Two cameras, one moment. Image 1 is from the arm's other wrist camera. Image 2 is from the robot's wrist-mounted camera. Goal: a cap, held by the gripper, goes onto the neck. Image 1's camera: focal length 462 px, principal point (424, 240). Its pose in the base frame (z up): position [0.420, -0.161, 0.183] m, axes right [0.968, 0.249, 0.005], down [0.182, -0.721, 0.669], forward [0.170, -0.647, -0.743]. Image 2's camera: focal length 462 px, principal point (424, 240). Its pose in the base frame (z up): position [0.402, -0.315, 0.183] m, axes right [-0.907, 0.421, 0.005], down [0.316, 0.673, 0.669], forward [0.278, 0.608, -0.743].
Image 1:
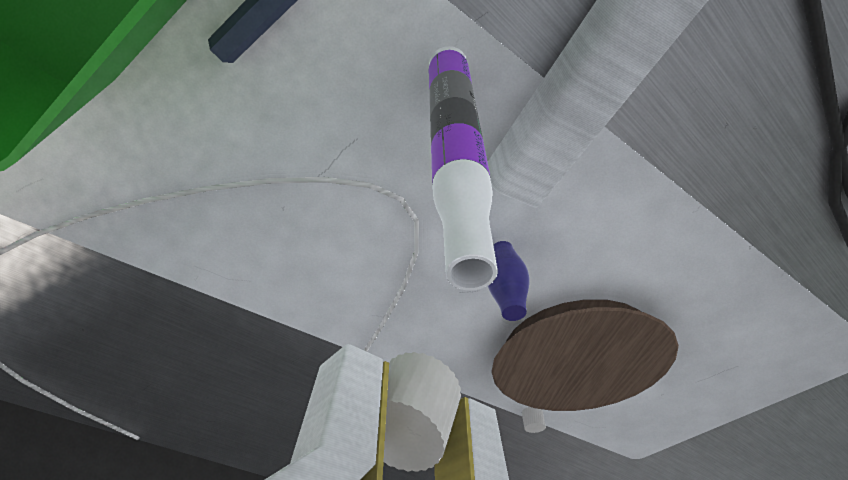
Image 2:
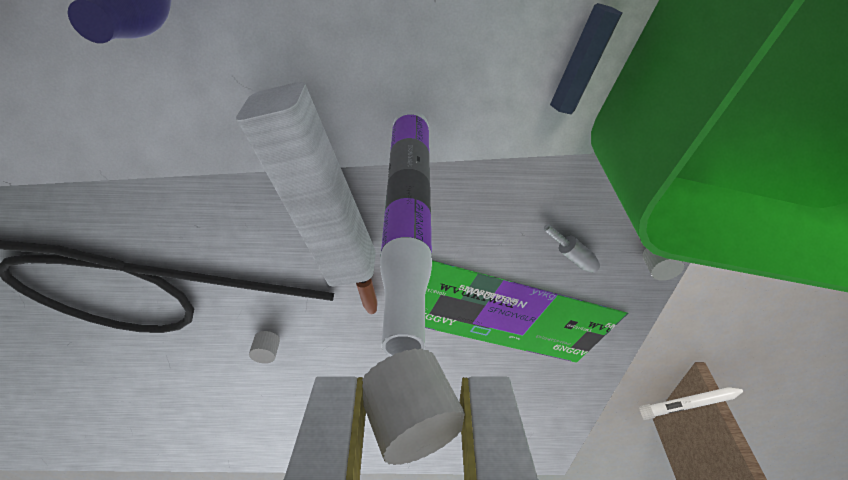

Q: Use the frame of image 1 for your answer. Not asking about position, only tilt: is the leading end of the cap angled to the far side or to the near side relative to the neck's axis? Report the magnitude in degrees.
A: 19 degrees to the far side
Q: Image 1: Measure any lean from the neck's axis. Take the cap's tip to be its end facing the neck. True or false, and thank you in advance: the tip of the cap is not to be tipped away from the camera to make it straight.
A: True
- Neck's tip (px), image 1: (471, 273)
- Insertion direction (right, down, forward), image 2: [0.00, -0.67, 0.74]
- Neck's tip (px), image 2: (403, 347)
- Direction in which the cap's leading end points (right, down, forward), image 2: [-0.41, -0.64, 0.65]
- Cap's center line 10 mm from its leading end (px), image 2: (418, 421)
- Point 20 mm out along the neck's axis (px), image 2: (400, 423)
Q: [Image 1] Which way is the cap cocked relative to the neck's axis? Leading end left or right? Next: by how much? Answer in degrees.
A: 15 degrees right
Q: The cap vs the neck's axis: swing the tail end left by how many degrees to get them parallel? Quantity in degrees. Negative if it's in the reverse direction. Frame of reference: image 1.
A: -15
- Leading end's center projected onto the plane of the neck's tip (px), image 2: (401, 302)
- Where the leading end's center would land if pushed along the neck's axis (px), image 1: (421, 313)
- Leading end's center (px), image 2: (398, 375)
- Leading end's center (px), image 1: (421, 385)
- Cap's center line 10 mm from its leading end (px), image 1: (405, 422)
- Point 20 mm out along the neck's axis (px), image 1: (480, 353)
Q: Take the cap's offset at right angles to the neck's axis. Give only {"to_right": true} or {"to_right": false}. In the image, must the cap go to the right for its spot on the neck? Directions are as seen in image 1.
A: {"to_right": true}
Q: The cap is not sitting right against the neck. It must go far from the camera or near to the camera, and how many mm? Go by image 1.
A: Near to the camera, by 12.5 mm.
